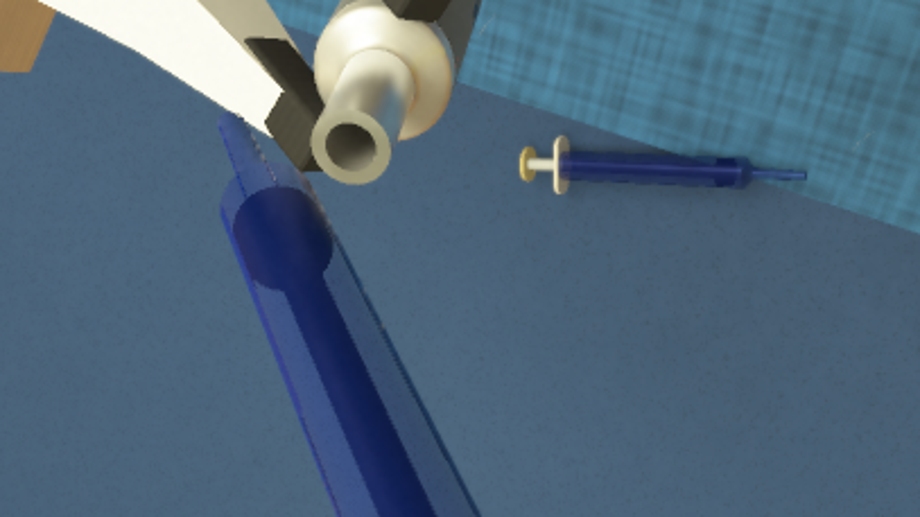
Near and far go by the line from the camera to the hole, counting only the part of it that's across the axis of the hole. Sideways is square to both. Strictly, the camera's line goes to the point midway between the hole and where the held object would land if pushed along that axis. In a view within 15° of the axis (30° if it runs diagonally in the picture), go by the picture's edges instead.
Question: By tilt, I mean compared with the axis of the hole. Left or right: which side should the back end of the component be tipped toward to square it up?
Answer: Left

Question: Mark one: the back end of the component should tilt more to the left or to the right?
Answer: left

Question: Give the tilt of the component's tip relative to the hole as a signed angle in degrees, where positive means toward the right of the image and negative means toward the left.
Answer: -23.3°

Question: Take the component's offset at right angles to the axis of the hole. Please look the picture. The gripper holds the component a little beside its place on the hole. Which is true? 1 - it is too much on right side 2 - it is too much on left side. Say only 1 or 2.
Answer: 2
